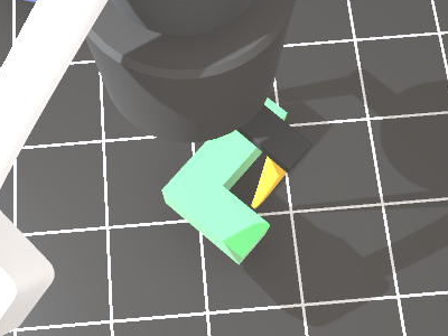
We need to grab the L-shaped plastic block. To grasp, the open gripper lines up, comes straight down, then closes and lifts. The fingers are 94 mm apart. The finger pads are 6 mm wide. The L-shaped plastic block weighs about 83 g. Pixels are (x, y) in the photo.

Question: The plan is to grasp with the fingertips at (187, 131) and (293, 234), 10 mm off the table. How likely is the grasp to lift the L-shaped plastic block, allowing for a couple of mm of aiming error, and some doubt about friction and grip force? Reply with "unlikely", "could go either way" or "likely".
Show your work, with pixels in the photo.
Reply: Way in: clear.
The fingers overlap it by 19 mm from their tips.
Width at the pads: 25 mm
Once gripped, the pads press on it head-on.
Weight: about 83 g
Center of mass: (226, 178), 10 mm horizontally from the middle of where it's gripped
The pads can hold that.
Answer: likely
